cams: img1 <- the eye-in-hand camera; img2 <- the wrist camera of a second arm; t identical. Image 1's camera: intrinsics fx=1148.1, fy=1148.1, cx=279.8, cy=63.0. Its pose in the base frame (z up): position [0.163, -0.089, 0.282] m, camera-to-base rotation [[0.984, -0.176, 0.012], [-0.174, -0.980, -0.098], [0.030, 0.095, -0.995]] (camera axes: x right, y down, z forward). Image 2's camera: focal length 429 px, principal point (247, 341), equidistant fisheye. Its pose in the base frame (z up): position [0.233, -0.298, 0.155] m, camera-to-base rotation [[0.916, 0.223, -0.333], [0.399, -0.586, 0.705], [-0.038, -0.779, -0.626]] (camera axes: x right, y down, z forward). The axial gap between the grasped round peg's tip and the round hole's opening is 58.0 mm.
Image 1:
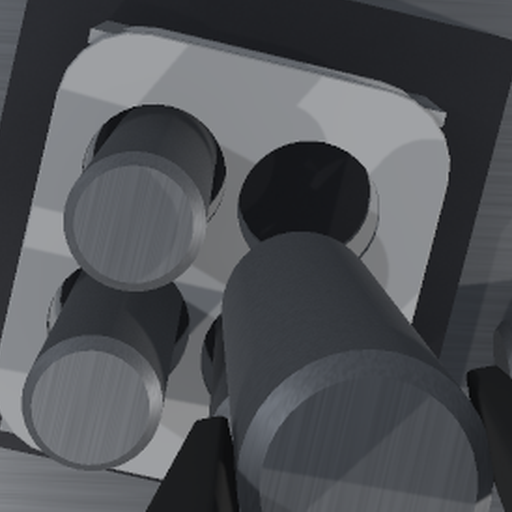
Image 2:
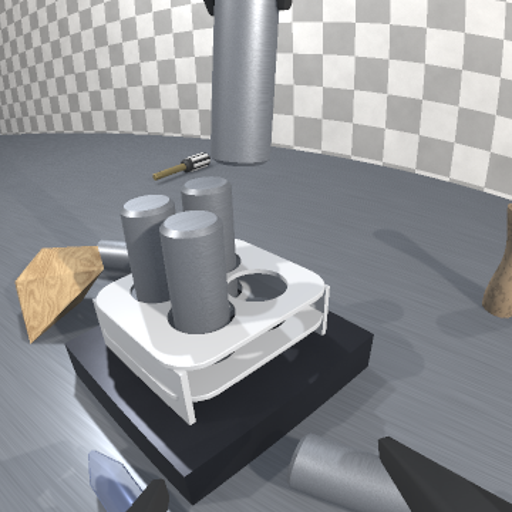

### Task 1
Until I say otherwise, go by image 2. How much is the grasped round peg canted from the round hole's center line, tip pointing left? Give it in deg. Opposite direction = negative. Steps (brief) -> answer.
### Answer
Tip at (240, 161)
50 mm back along its center line: (245, 38)
If it were straight, that would be at (234, 38)
The difference has a component of 11.0 px right
At about 2.72 px/mm, that's 11.0 / 2.72 = 4.0 mm
Its tail end leans asin(4.0 / 50) = 5° that way, so its tip points left
Answer: 5

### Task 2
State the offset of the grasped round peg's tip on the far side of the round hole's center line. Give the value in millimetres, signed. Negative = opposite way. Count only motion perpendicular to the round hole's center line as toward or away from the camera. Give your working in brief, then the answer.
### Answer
Image 2: tip at (240, 161), round hole at (256, 284)
Image 1: tip at (299, 306), round hole at (308, 211)
Let g be the gap along the axis, d the offset away from image 2's camera, and s the offset to the right in image 2
s ≈ -4.7 mm
In image 2 it looks 50.2 mm out along the axis: 0.86 g + 0.52 d + 0.01 s = 50.2
In image 1 it looks 13.8 mm out along the axis: 0.23 g - 0.91 d - 0.34 s = 13.8
Solving: g = 57.7 mm, d = 1.2 mm
Answer: 1.2

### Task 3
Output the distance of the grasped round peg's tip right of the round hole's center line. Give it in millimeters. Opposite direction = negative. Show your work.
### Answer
Tip at (240, 161), round hole at (256, 284)
Gap along the axis ≈ 58.0 mm
Pushed straight in, it lands at (246, 283)
Its miss has a component of 10.3 px left
Scale that way ≈ 2.17 px/mm
Offset = 10.3 / 2.17 = 4.7 mm
Answer: -4.7

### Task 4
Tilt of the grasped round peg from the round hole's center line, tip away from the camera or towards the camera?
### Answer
towards
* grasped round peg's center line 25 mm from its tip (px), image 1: (315, 349)
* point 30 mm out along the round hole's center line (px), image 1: (317, 249)
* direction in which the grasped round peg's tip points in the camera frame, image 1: [-0.07, -0.01, 1.00]
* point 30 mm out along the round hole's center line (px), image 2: (254, 224)
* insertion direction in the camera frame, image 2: [0.04, 0.78, 0.63]
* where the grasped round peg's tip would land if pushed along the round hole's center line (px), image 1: (286, 219)

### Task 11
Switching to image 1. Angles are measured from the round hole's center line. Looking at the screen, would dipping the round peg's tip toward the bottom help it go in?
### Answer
No

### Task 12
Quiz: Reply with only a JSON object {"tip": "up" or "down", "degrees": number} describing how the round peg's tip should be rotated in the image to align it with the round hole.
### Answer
{"tip": "up", "degrees": 5}

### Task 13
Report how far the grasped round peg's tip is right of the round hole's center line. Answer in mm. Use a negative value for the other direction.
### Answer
-4.6

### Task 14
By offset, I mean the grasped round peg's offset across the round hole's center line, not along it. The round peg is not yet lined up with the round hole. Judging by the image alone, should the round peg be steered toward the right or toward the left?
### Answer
Toward the right
